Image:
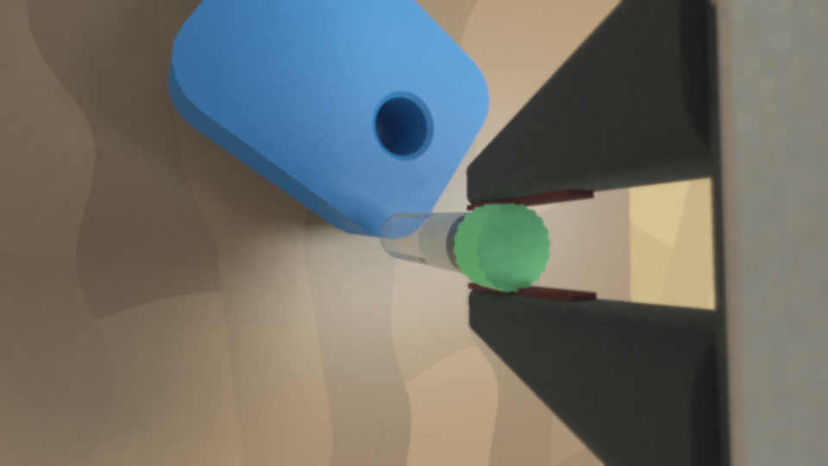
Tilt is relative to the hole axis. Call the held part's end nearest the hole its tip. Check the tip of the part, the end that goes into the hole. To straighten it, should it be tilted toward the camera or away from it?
Toward the camera
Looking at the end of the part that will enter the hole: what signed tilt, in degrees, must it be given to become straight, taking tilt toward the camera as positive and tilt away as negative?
4°
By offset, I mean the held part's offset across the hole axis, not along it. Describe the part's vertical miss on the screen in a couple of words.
Too far down
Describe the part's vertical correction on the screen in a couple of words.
Move it up
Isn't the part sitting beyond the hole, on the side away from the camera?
No
